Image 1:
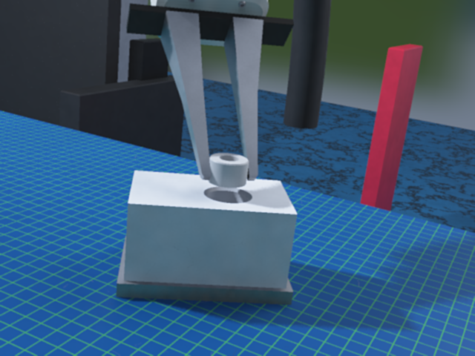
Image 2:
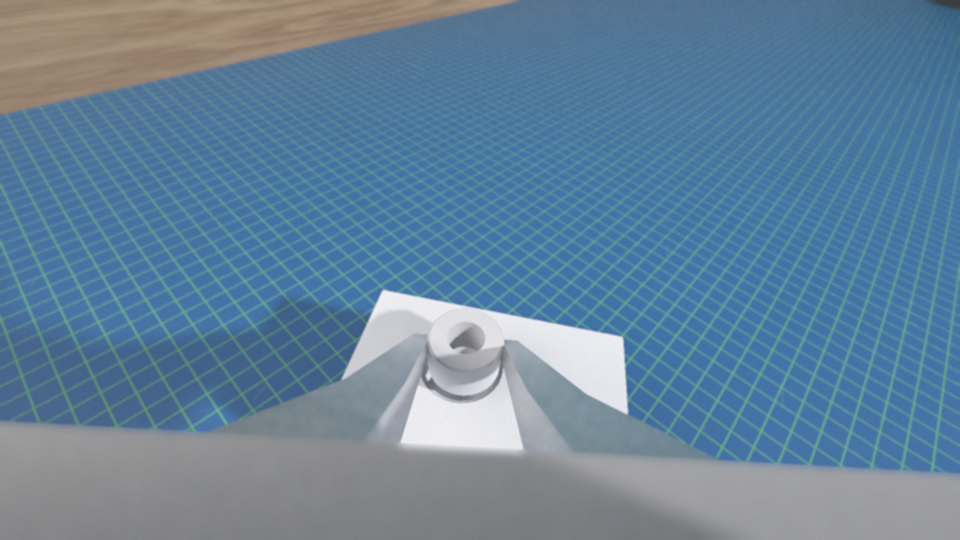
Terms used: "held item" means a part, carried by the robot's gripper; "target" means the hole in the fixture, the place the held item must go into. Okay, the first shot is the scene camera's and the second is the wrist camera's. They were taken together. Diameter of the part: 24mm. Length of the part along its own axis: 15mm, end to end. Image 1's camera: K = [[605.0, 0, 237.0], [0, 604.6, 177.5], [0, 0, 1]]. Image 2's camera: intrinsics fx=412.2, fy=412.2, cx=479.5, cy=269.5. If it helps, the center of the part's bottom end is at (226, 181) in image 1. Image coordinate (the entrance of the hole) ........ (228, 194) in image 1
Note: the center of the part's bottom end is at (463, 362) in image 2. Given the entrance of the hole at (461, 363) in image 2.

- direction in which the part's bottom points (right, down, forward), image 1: [-0.11, 0.95, 0.31]

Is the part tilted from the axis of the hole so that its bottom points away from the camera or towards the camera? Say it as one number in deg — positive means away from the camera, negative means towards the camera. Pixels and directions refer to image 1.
0

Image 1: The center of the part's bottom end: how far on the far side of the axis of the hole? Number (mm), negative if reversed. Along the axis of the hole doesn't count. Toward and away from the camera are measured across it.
3.3

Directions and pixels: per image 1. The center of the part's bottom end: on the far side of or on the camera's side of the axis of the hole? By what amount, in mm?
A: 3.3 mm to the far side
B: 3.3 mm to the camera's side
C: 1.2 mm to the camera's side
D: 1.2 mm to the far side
A
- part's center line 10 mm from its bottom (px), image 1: (228, 165)
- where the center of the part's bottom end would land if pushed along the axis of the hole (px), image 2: (462, 373)
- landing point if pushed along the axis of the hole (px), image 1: (225, 192)
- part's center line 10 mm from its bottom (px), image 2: (465, 345)
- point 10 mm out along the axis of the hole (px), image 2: (462, 348)
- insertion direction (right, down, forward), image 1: [-0.11, 0.95, 0.31]

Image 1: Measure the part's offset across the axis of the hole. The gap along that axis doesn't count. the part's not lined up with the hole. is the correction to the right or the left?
to the right

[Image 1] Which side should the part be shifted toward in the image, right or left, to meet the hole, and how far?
Right, 1.6 mm
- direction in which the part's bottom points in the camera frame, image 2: [-0.08, 0.68, 0.72]
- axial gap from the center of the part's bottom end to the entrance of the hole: 7.3 mm

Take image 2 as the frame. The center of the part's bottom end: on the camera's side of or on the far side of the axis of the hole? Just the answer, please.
camera's side

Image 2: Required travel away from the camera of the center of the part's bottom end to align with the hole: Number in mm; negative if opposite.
3.6
